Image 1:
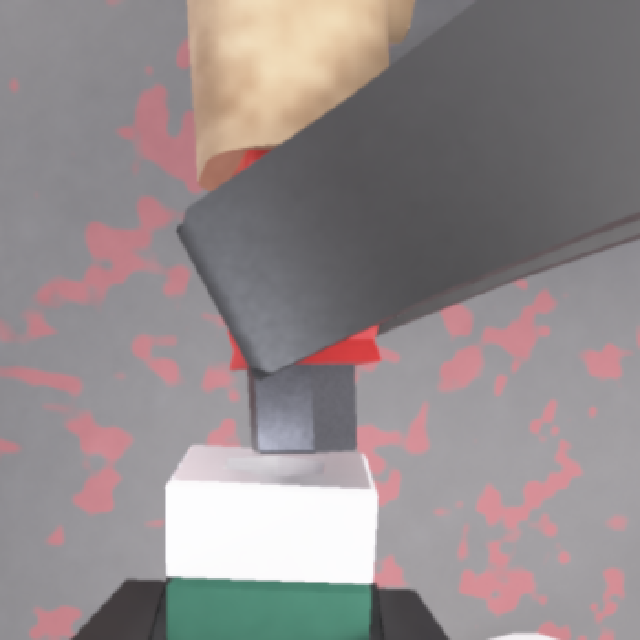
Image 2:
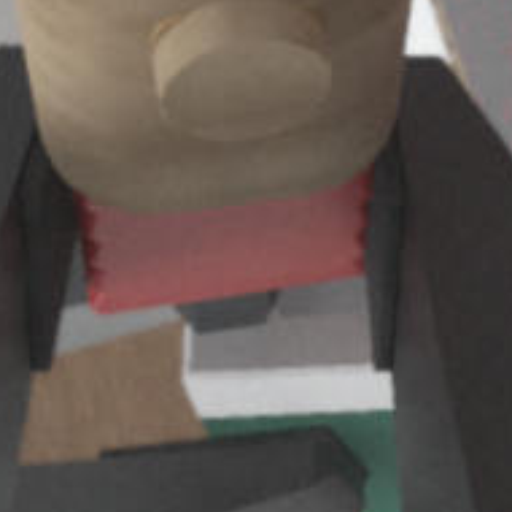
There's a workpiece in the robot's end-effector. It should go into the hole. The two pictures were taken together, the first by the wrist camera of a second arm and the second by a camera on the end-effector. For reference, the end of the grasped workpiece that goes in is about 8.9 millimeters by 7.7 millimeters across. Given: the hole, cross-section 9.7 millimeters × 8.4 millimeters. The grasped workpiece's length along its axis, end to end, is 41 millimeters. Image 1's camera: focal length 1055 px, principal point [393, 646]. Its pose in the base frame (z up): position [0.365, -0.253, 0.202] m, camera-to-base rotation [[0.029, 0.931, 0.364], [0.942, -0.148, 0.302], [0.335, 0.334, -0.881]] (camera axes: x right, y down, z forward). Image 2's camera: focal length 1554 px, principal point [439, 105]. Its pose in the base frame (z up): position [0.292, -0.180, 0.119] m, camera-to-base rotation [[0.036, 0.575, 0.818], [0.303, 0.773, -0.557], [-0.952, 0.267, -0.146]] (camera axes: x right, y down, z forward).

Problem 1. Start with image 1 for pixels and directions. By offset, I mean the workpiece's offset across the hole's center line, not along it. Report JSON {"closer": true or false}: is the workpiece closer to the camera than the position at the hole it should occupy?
{"closer": true}
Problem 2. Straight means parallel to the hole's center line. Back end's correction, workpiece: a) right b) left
a
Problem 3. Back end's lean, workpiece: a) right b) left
b
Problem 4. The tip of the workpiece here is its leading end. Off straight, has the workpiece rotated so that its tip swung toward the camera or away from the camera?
Toward the camera
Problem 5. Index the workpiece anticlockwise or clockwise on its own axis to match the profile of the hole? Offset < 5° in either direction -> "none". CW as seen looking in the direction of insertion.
clockwise
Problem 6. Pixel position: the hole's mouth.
[275, 465]
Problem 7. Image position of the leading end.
[303, 451]
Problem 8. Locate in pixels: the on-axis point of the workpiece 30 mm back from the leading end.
[285, 35]
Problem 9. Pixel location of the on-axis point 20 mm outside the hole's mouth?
[281, 213]
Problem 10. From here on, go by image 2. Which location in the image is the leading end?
[223, 279]
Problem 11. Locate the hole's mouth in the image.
[317, 257]
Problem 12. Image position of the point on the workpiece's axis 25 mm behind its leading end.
[219, 50]
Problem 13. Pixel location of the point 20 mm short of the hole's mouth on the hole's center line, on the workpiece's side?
[288, 109]
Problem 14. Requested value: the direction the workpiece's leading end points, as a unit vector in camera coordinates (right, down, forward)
[-0.11, 0.56, 0.82]
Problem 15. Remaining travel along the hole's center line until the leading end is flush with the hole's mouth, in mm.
2.3 mm
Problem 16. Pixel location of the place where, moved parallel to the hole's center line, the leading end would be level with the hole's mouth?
[227, 293]
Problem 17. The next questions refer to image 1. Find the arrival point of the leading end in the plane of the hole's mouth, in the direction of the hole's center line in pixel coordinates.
[302, 480]
